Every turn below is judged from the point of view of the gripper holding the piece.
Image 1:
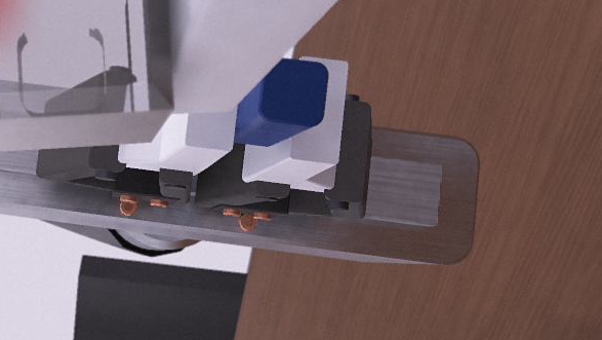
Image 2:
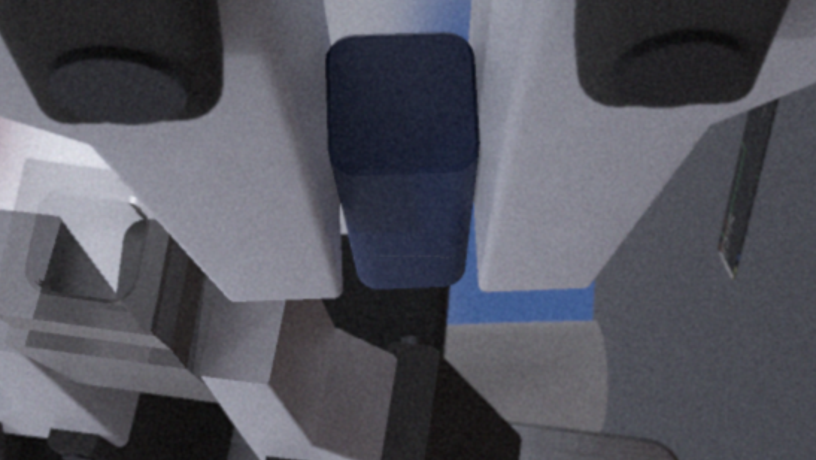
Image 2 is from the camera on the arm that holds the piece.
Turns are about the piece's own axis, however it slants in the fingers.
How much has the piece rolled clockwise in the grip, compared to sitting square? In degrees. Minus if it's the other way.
0.0
